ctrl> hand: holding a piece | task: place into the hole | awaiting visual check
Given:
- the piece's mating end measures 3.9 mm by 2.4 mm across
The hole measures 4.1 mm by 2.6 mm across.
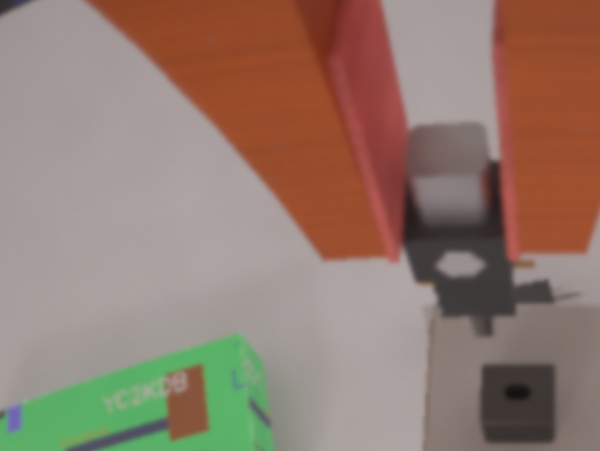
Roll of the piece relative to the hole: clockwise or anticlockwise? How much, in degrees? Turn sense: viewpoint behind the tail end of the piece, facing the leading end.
0°
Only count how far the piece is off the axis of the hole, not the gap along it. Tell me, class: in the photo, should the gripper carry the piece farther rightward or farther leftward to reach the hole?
It should carry it farther rightward.
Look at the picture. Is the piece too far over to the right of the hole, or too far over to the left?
left
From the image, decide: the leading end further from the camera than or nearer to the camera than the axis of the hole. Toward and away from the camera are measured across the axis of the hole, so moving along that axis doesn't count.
further
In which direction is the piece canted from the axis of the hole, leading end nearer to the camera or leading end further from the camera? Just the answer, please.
further
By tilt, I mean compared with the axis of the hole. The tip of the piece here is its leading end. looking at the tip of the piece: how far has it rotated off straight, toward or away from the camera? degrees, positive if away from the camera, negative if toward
+2°
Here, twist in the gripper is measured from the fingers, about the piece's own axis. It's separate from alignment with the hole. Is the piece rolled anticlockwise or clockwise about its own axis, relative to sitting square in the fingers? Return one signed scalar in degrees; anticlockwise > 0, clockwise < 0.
0
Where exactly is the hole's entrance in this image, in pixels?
(517, 392)
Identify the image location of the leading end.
(483, 330)
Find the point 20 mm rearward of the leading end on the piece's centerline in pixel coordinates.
(469, 263)
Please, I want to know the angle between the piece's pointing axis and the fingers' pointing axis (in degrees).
4
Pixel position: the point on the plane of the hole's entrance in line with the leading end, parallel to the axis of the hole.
(489, 361)
